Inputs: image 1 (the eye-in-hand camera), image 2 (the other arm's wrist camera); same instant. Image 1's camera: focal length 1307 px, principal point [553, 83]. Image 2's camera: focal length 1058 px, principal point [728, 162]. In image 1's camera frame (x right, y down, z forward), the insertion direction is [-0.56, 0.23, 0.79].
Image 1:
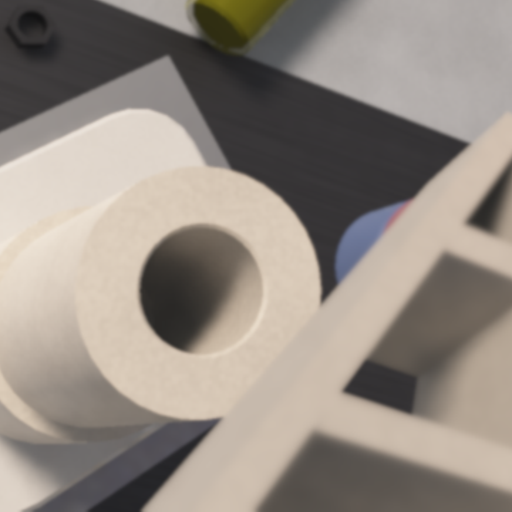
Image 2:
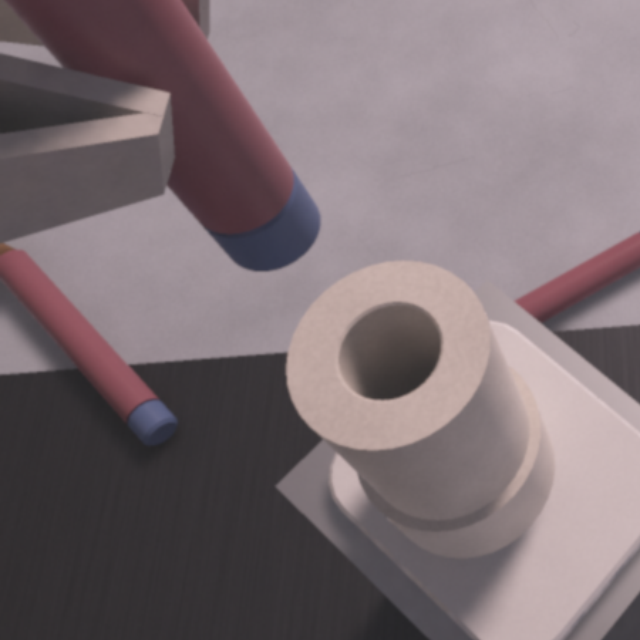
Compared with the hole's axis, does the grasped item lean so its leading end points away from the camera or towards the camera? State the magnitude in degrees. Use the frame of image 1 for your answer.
away, 1 degree

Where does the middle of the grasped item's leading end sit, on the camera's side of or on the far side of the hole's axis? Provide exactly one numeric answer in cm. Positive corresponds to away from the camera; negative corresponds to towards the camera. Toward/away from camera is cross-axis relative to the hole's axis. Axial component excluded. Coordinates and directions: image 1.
0.1

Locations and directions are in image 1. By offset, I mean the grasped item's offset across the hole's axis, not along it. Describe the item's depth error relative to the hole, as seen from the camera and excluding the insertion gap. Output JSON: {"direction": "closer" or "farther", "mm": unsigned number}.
{"direction": "farther", "mm": 1}

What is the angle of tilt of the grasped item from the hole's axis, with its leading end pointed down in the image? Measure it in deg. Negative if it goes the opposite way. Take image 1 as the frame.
-1
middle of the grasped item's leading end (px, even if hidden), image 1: [384, 268]
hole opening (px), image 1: [204, 289]
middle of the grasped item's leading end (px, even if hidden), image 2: [275, 233]
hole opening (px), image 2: [389, 350]
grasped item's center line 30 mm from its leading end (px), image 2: [156, 76]
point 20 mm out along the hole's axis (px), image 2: [351, 295]
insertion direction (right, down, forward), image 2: [-0.02, 0.52, 0.85]
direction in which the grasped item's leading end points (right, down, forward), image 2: [-0.01, 0.53, 0.85]
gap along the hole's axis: 4.3 cm
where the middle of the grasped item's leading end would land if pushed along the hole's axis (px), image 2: [374, 366]
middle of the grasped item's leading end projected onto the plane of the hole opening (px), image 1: [218, 311]
